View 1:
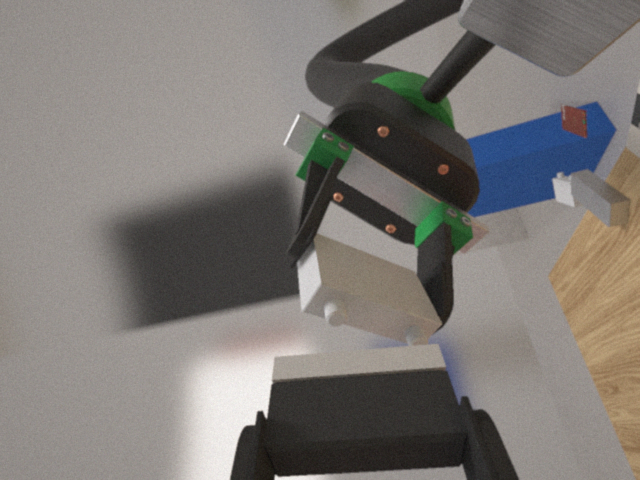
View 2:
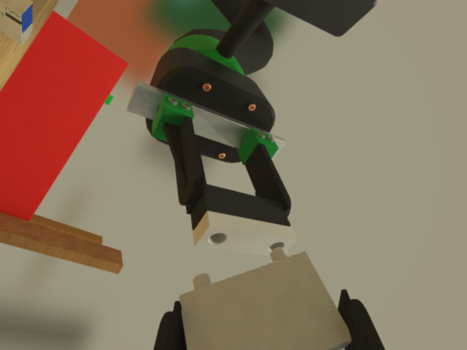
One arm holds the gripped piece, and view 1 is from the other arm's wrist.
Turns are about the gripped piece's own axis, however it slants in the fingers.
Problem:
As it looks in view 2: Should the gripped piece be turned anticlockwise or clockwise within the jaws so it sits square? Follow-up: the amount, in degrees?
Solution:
Anticlockwise, 1.9°
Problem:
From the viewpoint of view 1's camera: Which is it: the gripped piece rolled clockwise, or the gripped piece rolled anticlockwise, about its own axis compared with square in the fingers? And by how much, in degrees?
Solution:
Anticlockwise, 1.9°
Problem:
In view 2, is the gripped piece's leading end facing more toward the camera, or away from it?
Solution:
Away
